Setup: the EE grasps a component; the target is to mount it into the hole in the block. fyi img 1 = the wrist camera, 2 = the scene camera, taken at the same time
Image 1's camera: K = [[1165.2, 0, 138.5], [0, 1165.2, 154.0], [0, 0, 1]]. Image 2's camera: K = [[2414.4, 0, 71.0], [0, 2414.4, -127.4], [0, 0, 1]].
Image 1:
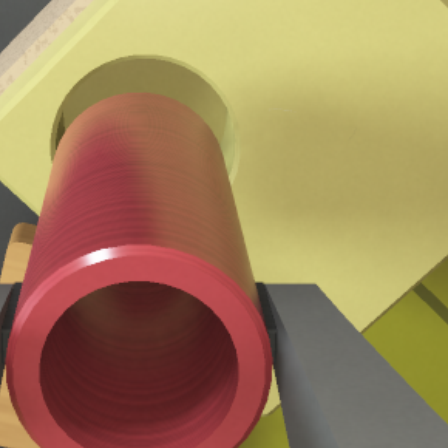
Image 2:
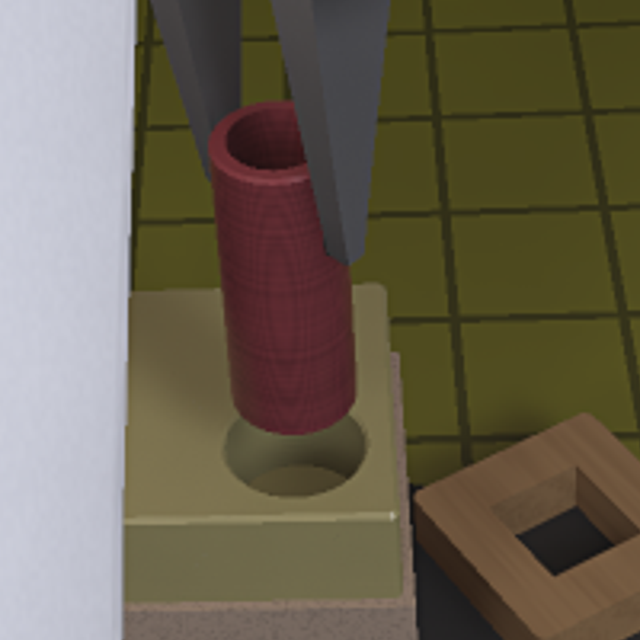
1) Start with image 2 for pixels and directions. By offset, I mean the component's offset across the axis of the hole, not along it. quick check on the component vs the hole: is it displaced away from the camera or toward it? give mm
toward the camera, 1 mm
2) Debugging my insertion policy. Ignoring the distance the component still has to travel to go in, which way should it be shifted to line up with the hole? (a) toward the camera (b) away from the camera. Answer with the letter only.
b
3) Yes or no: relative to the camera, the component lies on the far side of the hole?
No
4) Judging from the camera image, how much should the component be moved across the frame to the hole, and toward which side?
1 mm toward the left
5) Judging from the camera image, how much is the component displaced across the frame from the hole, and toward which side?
1 mm toward the right
